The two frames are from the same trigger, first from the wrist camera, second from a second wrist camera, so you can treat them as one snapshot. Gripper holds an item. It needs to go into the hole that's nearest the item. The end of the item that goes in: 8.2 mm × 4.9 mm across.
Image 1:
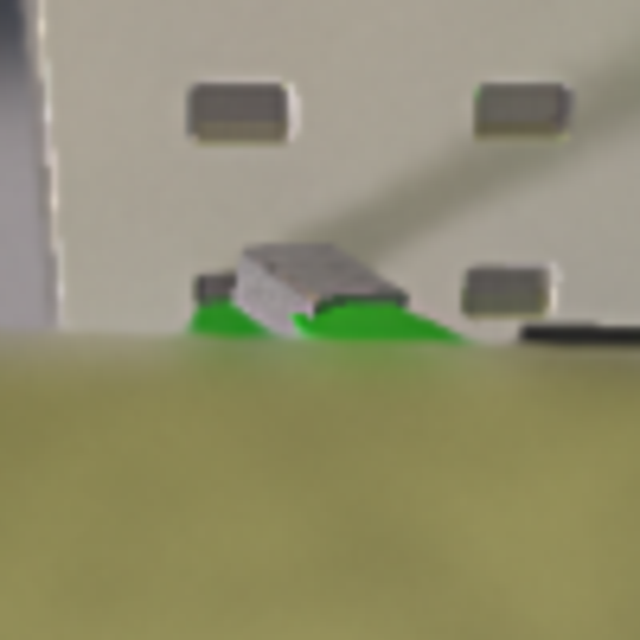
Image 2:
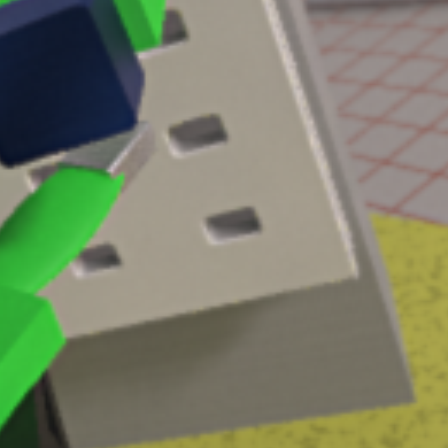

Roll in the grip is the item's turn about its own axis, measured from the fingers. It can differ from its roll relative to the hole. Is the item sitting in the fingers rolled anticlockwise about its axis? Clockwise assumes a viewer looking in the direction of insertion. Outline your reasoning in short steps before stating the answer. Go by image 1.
Across its leading end, its midline runs from (277, 300) to (286, 243)
Square in the fingers, that would run from (284, 299) to (280, 244)
So it's rolled about 15° clockwise
Answer: no
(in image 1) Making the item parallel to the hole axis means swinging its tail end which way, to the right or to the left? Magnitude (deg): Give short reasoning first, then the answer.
Leading end at (282, 272)
10 mm back along its center line: (355, 323)
If it were straight, that would be at (292, 338)
The difference has a component of 65.0 px to the right
At about 14.3 px/mm, that's 65.0 / 14.3 = 4.5 mm
Its tail end leans asin(4.5 / 10) = 27° that way, so its leading end points to the left
Answer: left, 27 degrees
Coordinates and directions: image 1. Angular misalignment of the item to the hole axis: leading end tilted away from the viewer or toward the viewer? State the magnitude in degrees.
toward, 1 degree
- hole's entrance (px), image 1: (241, 114)
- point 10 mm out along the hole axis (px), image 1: (247, 159)
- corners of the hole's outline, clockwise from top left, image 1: (191, 86), (290, 86), (290, 142), (192, 143)
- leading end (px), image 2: (128, 132)
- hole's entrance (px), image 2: (155, 34)
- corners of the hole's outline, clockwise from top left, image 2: (122, 28), (176, 8), (188, 40), (134, 58)
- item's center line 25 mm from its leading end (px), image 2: (22, 258)
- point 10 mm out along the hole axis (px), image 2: (150, 60)
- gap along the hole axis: 31.3 mm
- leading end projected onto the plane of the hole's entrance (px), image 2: (147, 37)
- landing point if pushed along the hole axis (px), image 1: (256, 113)
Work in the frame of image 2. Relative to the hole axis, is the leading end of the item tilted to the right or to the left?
right
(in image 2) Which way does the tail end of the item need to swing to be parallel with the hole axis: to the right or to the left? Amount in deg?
right, 22 degrees
